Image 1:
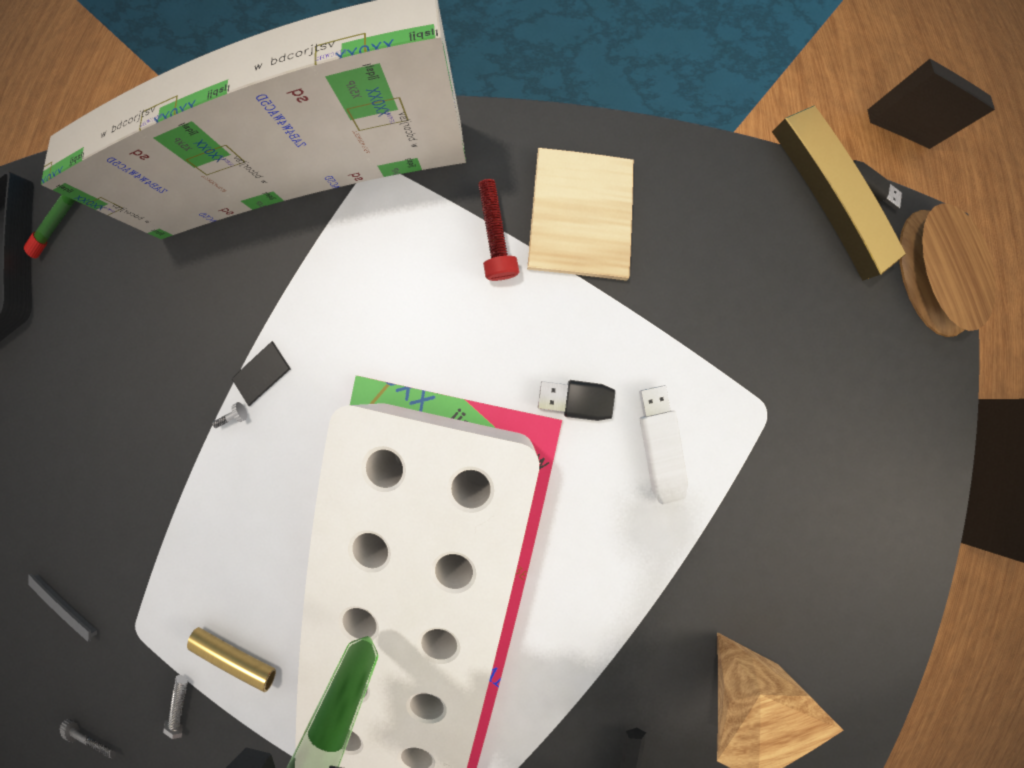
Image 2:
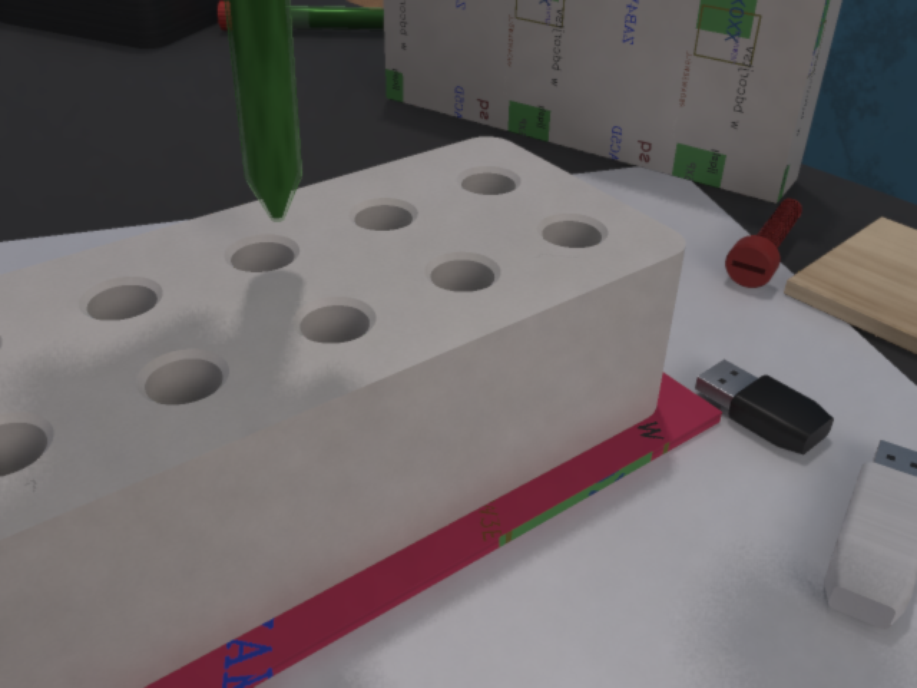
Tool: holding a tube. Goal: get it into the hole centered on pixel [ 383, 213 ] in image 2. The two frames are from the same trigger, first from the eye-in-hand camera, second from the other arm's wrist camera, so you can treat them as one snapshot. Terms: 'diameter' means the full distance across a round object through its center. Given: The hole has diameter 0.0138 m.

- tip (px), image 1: (368, 639)
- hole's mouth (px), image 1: (369, 551)
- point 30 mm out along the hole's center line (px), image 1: (342, 580)
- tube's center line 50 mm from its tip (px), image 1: (332, 722)
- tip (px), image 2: (277, 218)
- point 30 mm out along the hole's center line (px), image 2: (378, 91)
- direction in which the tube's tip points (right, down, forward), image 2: [-0.04, 0.77, 0.63]
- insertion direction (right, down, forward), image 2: [-0.01, 0.81, 0.59]
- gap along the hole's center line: 10.9 mm
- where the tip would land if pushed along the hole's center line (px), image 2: (282, 263)
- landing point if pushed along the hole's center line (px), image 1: (375, 626)
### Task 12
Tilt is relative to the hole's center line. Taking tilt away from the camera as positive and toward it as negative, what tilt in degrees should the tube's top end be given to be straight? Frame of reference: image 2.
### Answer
+3.5°
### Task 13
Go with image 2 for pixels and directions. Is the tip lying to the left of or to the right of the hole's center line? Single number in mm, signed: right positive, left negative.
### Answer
-23.4
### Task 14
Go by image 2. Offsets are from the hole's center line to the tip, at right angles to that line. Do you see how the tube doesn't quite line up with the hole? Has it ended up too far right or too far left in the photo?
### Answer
It's ended up too far left.
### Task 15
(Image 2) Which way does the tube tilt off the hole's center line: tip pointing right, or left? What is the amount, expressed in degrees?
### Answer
left, 1.2 degrees
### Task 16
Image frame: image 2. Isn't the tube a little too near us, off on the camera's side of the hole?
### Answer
Yes
